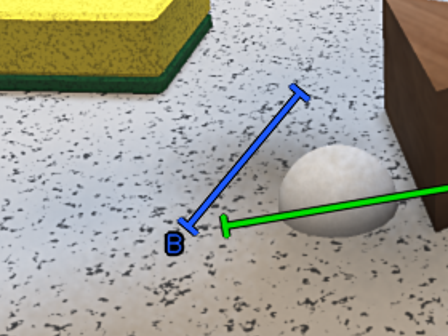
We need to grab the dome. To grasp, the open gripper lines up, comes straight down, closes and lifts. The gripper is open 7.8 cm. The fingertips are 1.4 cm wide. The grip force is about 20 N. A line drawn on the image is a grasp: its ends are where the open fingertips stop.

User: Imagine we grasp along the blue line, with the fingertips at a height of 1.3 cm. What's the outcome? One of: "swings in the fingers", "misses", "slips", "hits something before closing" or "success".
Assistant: misses
